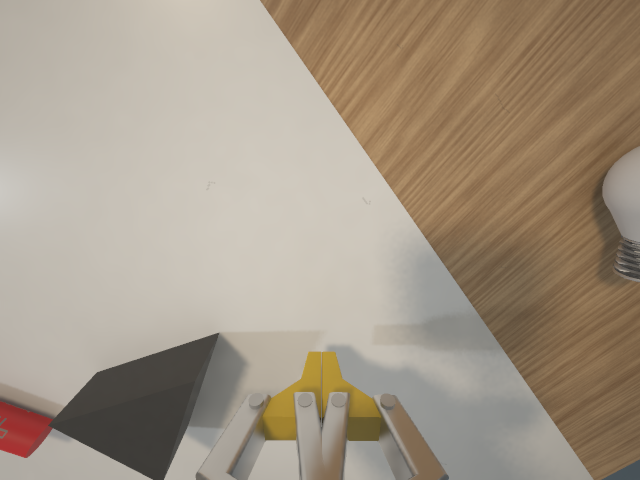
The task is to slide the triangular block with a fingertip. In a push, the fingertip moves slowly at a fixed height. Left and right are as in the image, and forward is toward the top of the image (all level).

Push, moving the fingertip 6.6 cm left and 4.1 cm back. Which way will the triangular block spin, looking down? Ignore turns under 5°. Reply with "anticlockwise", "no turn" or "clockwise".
clockwise

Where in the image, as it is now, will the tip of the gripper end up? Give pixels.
(174, 431)

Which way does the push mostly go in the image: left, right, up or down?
left

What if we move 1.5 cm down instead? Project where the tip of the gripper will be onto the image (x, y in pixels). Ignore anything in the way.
(321, 336)

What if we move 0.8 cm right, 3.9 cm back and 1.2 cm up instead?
(340, 459)
